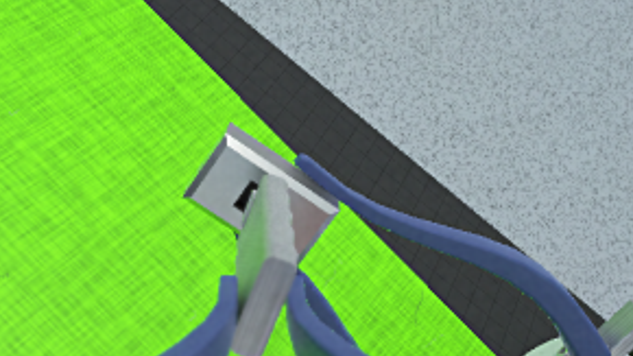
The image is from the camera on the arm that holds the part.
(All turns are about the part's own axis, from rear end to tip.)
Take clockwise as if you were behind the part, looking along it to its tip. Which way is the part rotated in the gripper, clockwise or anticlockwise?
Clockwise
